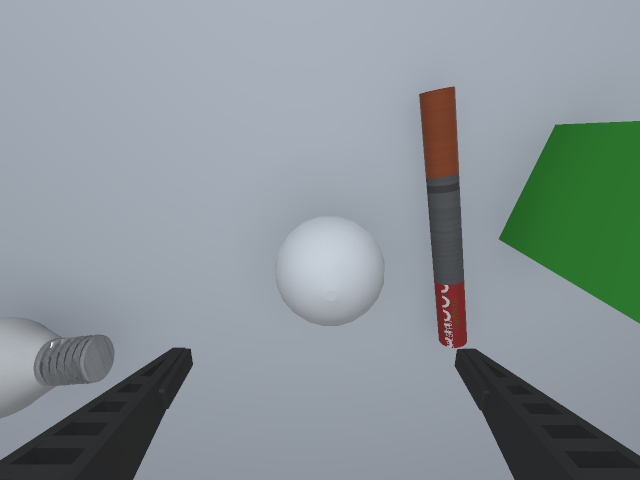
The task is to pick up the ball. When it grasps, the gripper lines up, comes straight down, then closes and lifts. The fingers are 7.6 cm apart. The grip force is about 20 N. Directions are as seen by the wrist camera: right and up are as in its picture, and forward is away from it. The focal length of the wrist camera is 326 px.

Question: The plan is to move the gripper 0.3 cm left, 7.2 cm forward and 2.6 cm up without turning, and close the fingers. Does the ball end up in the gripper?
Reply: Yes.

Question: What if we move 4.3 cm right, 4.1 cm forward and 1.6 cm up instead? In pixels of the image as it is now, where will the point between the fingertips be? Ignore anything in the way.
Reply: (425, 282)

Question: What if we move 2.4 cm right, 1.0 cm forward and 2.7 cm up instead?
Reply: (398, 259)
